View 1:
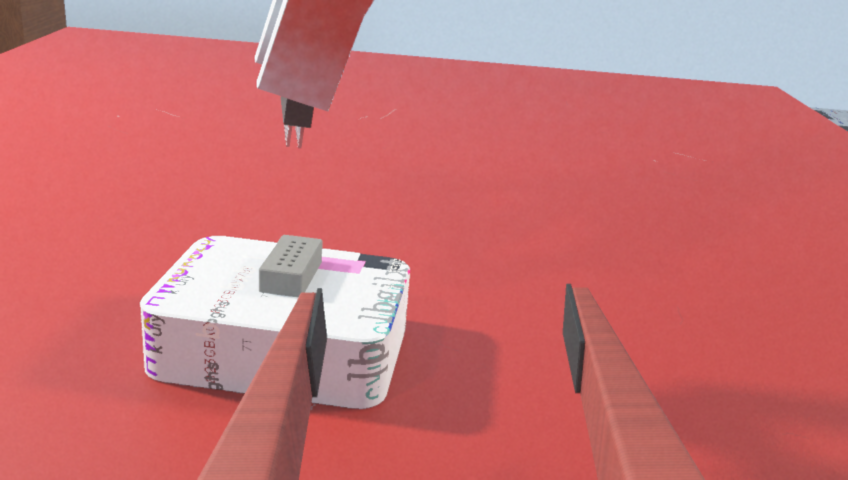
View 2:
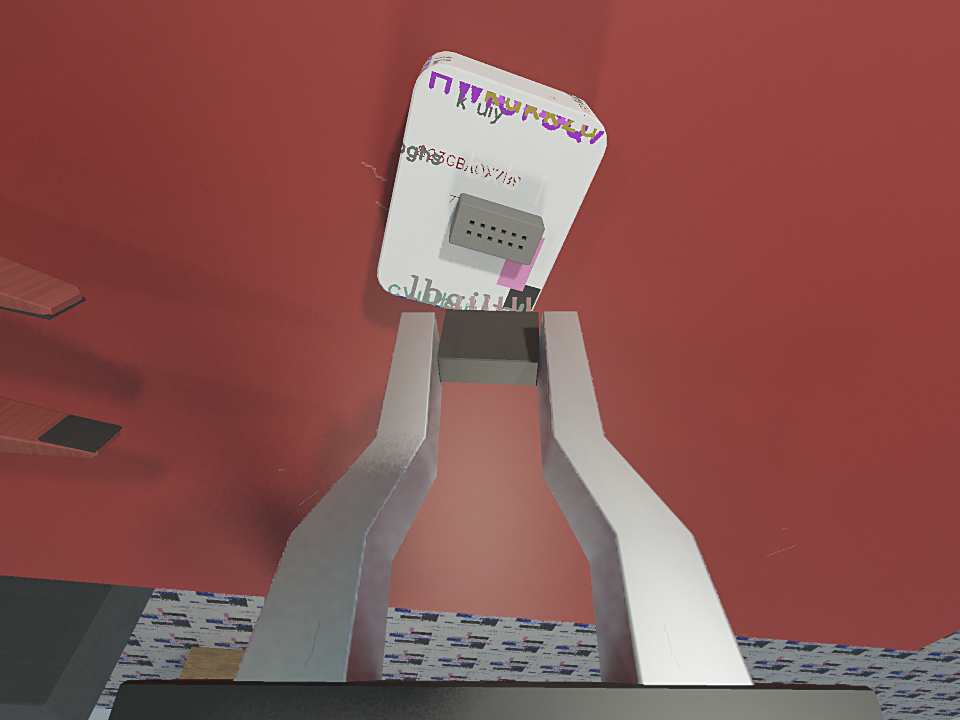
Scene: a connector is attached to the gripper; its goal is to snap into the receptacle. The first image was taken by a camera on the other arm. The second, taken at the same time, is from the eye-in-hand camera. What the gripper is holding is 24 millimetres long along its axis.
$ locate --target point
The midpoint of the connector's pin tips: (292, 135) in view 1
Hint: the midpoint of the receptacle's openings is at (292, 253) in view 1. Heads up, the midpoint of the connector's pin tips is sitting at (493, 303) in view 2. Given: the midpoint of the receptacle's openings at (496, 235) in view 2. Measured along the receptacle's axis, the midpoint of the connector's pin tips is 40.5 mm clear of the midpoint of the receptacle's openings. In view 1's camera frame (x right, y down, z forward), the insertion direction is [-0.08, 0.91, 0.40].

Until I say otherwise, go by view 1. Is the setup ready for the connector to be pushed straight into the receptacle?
No. Tilt the connector's back end 6 degrees left and 4 degrees away from the camera, pivoting on its leading end. Turn it 18 degrees clockwise, as seen from its back end. Move the connector 0.6 mm right and 2.1 mm away from the camera. Then slide it straight in.
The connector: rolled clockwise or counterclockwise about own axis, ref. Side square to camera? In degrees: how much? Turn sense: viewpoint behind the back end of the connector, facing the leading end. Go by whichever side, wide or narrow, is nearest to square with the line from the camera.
Counterclockwise, 6 degrees
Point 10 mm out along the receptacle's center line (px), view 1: (292, 225)
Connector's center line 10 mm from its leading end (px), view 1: (296, 104)
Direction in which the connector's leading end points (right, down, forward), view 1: [-0.20, 0.87, 0.45]
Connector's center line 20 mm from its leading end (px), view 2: (488, 359)
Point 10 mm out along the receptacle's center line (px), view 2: (497, 250)
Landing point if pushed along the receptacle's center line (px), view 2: (490, 233)
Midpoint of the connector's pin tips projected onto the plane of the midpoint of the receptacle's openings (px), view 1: (290, 255)
